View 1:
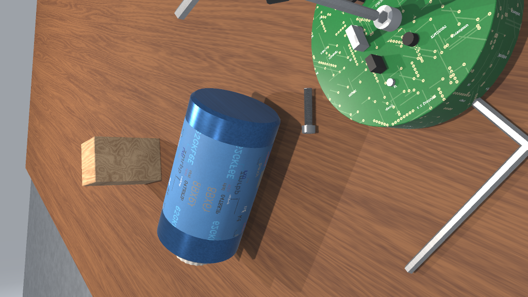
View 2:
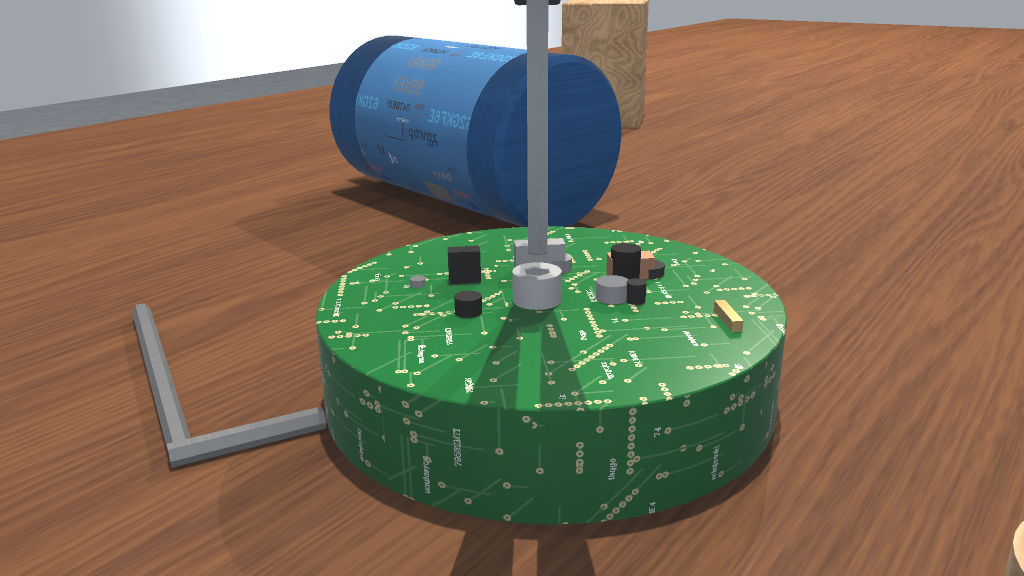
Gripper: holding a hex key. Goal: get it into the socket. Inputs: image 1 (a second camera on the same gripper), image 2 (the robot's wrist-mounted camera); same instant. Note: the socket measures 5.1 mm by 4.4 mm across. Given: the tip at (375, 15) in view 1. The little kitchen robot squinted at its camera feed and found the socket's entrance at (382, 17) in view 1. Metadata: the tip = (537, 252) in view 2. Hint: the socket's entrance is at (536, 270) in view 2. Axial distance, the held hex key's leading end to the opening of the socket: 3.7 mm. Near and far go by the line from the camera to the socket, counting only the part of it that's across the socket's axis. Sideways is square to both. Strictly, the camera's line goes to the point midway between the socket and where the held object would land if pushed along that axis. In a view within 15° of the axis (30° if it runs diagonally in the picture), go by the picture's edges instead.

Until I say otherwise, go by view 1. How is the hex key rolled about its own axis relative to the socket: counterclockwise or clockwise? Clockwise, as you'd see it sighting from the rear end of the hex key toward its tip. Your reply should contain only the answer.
Clockwise

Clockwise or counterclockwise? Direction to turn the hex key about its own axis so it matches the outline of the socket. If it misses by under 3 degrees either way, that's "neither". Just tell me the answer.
Counterclockwise

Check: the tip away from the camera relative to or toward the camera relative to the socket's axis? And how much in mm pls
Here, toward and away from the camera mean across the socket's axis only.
Away, 0.6 mm
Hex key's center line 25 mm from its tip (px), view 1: (333, 2)
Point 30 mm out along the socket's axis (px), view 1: (332, 1)
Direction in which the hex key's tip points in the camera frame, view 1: [0.80, 0.02, 0.61]
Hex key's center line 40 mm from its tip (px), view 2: (537, 43)
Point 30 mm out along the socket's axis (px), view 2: (536, 119)
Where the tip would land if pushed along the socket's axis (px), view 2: (537, 269)
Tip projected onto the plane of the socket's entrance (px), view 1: (381, 17)
